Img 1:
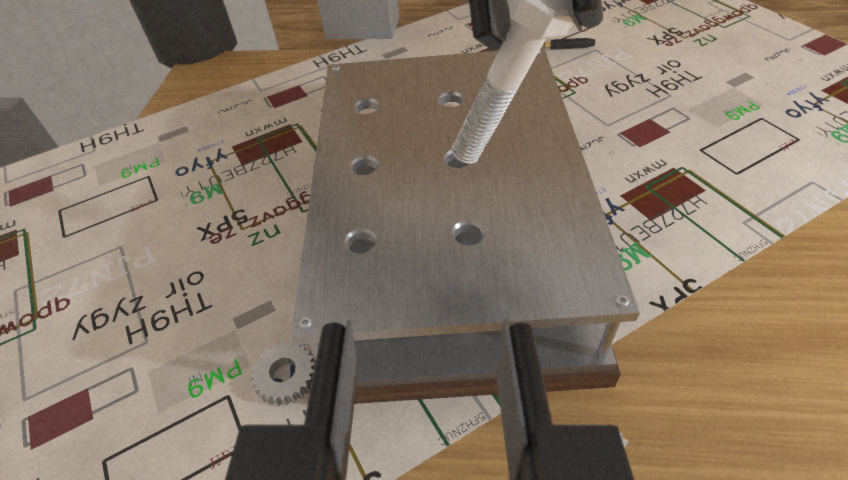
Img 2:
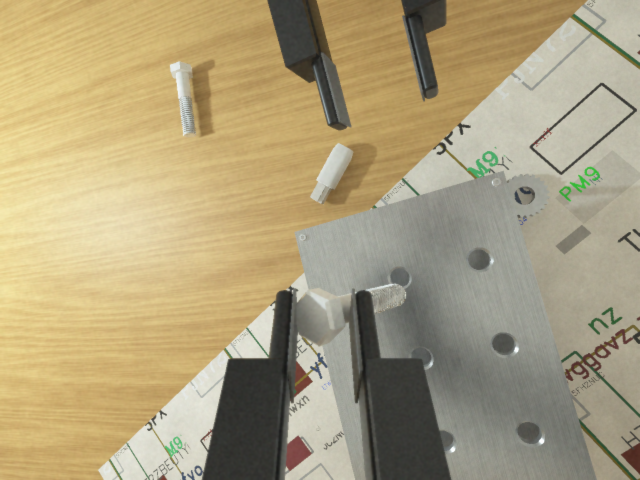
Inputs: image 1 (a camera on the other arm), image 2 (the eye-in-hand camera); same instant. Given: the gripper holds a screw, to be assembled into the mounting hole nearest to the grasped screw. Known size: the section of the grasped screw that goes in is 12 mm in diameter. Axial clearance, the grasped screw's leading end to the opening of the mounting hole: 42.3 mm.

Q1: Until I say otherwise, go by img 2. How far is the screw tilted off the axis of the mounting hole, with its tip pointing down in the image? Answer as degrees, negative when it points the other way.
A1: -1

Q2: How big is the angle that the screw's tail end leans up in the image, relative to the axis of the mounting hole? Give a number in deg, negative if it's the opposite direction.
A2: -1

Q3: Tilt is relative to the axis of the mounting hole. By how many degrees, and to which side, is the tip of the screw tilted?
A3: 22° to the right

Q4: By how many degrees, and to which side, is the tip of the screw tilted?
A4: 22° to the right

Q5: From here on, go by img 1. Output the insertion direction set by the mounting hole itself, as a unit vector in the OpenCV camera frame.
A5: [0.07, 0.64, 0.76]

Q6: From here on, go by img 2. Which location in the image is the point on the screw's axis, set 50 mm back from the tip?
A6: (339, 310)

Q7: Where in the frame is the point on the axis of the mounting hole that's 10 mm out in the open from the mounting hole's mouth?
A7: (397, 279)

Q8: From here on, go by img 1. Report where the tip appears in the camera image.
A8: (464, 153)

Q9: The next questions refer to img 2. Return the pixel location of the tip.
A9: (396, 294)

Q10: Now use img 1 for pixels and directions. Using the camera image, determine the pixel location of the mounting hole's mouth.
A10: (468, 233)

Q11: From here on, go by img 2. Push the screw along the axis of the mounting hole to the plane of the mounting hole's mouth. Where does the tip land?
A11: (402, 285)

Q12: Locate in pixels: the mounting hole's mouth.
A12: (399, 278)

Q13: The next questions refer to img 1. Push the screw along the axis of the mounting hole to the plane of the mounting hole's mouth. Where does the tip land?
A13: (465, 225)

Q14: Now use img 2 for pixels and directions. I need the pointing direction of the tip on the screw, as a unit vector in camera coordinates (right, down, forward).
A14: [0.64, -0.01, 0.77]

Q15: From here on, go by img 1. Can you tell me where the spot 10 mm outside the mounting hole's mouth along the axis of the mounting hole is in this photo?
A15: (468, 217)

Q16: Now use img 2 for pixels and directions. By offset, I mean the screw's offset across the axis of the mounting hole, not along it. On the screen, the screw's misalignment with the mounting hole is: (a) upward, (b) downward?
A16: (b) downward

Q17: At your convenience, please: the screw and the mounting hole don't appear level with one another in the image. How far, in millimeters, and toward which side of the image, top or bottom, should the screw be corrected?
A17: Toward the top, 4.5 mm

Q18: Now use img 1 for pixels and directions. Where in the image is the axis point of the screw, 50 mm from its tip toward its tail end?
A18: (521, 45)
